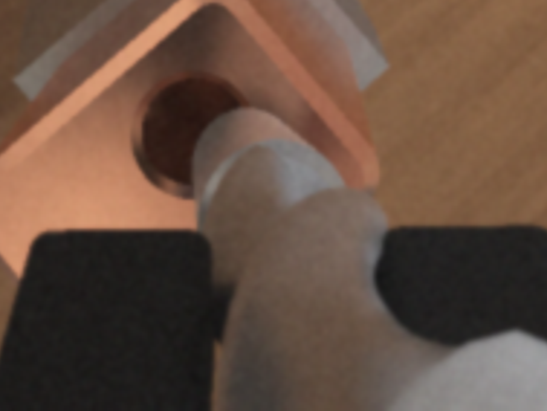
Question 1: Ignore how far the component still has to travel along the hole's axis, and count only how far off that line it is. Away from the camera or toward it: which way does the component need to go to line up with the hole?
toward
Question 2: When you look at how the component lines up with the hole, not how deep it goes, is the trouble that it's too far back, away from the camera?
Yes
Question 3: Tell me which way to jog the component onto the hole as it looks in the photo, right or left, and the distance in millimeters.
Left, 6.3 millimeters
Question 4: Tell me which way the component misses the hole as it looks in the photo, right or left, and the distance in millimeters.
Right, 6.3 millimeters
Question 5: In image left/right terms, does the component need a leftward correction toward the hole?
Yes
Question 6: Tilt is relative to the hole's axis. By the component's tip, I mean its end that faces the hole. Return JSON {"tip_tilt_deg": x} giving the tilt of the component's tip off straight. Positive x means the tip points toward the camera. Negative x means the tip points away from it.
{"tip_tilt_deg": -15}
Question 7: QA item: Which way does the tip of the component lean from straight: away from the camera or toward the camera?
The tip leans 15° away from the camera.
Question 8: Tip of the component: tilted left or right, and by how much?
Left by 3°
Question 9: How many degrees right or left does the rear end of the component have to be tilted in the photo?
3° left.
